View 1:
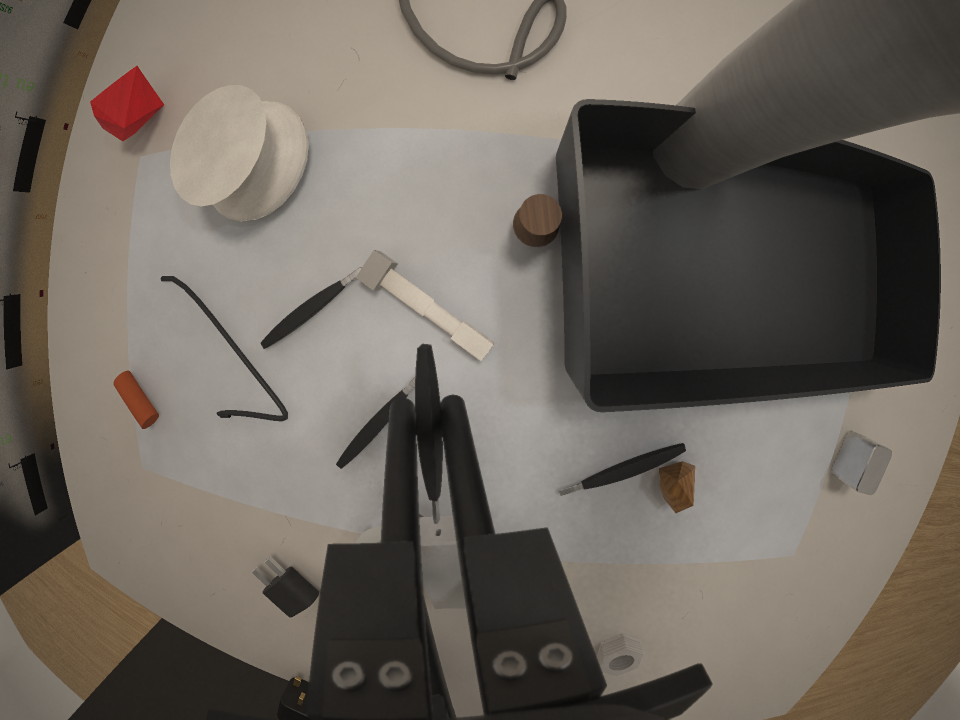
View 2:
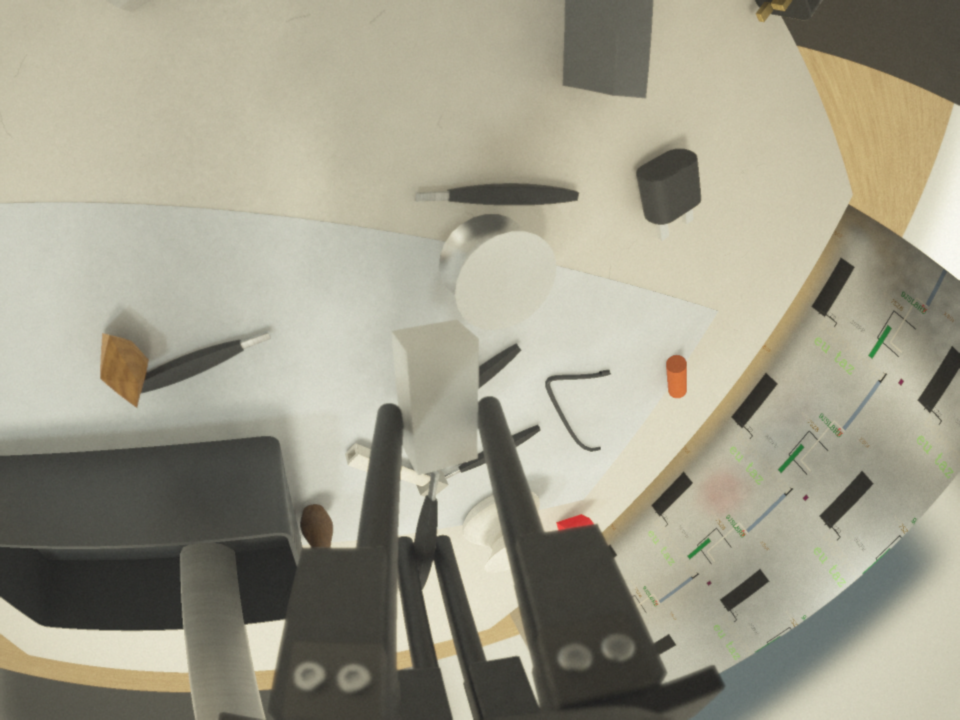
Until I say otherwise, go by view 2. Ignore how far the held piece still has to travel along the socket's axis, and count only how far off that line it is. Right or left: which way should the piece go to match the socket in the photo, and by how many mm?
Right, 1.0 mm
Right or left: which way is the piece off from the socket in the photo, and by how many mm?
Left, 1.0 mm
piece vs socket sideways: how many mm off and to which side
1.0 mm, left
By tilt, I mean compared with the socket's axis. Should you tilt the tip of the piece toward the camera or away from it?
toward
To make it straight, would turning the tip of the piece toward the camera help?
Yes
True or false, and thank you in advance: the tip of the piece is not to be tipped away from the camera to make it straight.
True
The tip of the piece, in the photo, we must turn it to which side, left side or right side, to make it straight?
left
